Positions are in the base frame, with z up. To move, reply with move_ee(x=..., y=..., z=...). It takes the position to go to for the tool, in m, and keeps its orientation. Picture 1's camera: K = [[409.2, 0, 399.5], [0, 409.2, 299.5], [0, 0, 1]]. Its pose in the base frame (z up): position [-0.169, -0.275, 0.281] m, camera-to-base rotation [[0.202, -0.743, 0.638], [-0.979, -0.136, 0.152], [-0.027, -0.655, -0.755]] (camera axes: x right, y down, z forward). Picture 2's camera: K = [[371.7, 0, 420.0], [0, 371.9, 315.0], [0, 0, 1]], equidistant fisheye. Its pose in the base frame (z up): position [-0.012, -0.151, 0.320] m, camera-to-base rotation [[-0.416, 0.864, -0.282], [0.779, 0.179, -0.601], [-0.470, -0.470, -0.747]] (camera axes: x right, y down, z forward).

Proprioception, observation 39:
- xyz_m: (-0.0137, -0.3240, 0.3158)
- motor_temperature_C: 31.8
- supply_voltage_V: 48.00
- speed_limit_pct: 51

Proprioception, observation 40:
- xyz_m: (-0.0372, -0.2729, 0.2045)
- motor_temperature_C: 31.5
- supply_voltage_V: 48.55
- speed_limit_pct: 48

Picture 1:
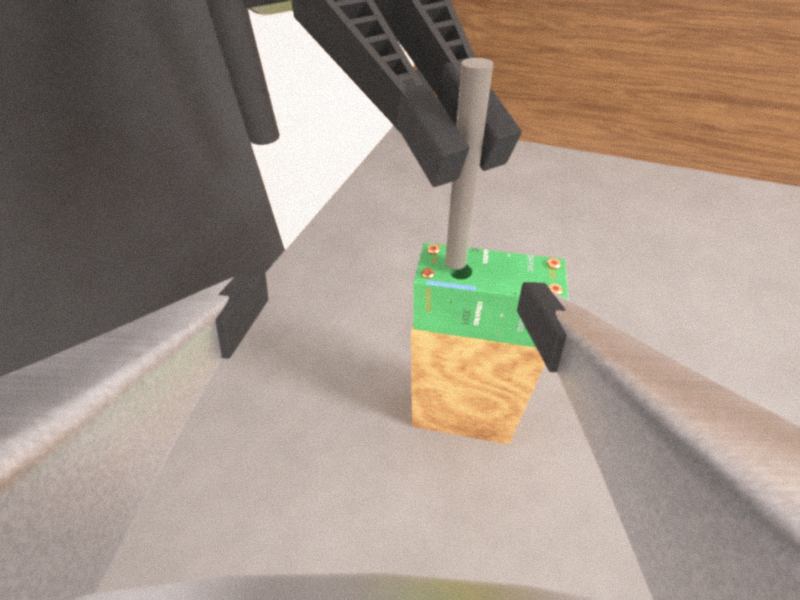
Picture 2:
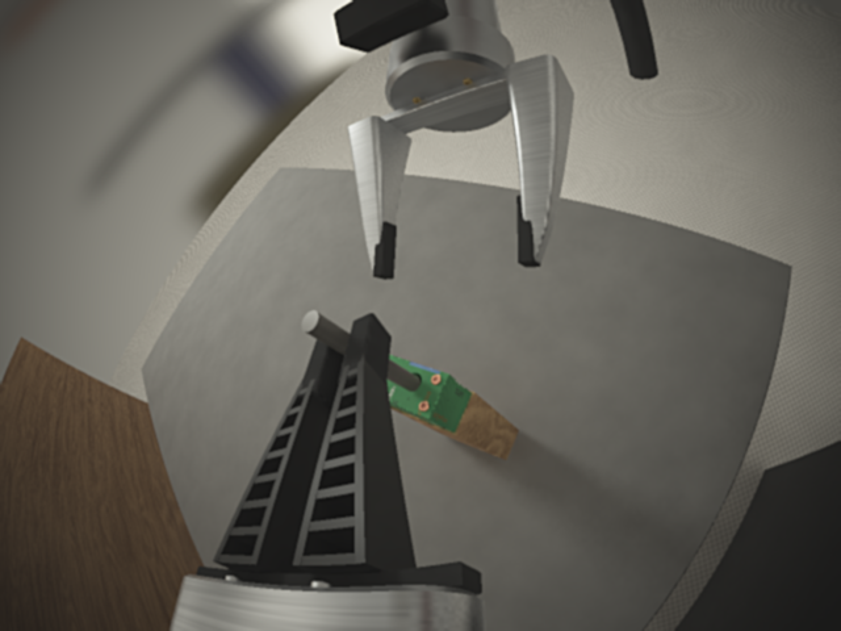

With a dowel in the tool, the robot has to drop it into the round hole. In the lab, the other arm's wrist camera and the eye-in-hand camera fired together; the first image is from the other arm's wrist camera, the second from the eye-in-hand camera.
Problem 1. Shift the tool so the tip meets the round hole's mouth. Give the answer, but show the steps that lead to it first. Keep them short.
Now at (-0.0372, -0.2729, 0.2045)
Move by (-0.0019, -0.0026, -0.0032)
x: -0.0372 - 0.0019 = -0.0391
y: -0.2729 - 0.0026 = -0.2755
z: 0.2045 - 0.0032 = 0.2013
So: move_ee(x=-0.0391, y=-0.2755, z=0.2013)

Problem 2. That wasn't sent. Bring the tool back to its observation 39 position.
move_ee(x=-0.0137, y=-0.3240, z=0.3158)
